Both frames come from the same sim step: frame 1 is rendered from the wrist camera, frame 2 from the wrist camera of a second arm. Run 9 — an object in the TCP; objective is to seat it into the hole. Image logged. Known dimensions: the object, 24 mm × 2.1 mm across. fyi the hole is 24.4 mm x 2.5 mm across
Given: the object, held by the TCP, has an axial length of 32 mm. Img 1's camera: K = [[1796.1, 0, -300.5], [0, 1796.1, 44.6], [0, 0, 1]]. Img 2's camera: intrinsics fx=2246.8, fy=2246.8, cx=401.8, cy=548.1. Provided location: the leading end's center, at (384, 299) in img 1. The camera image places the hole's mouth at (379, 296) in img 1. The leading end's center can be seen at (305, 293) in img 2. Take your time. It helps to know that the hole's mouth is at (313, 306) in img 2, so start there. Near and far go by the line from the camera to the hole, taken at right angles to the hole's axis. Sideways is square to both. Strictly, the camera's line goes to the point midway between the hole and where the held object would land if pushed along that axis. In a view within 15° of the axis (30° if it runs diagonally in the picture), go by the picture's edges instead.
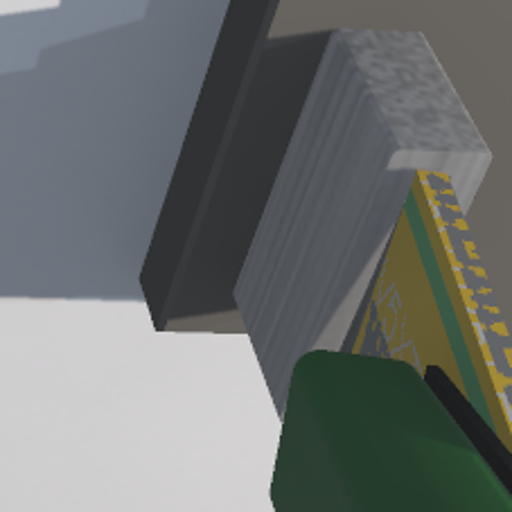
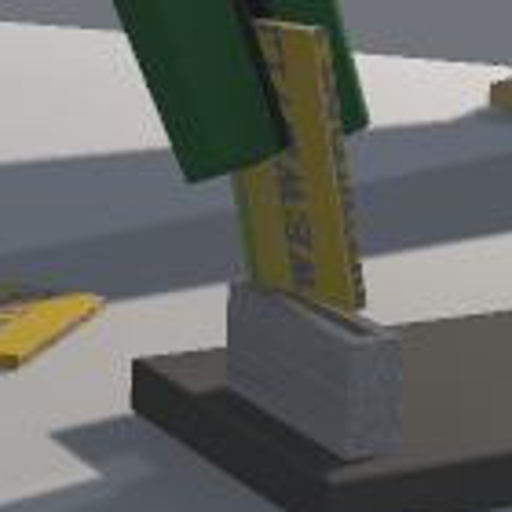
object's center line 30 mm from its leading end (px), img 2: (266, 39)
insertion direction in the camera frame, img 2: [-0.06, 0.92, 0.38]

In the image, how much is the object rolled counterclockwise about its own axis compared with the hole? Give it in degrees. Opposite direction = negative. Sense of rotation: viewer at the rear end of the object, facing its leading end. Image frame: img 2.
1

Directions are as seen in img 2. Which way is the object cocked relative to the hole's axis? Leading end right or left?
right

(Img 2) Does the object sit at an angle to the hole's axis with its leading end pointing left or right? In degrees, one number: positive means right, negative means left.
11
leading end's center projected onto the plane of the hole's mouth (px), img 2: (304, 304)
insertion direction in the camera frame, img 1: [-0.04, -0.62, 0.78]
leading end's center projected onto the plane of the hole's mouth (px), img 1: (378, 286)
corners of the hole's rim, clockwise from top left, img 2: (252, 281), (270, 279), (377, 333), (358, 336)
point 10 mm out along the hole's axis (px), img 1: (426, 400)
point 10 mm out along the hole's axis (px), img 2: (316, 223)

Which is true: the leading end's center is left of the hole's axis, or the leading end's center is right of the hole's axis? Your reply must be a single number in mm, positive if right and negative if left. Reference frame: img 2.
-1.0
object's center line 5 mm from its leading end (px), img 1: (397, 345)

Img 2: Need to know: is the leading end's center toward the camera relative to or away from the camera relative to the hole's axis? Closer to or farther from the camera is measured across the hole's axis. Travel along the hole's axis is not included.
away

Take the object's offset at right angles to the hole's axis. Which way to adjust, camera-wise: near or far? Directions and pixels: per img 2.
Near.

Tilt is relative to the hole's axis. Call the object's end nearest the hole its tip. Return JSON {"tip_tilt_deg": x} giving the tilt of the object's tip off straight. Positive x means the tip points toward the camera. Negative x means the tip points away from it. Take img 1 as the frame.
{"tip_tilt_deg": -10}
